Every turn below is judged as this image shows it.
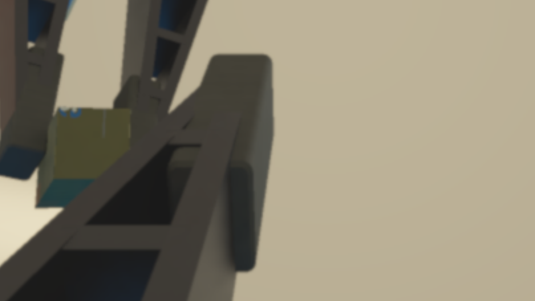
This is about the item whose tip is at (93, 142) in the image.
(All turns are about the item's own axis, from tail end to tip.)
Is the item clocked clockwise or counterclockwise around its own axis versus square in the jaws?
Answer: Counterclockwise
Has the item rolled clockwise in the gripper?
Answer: No
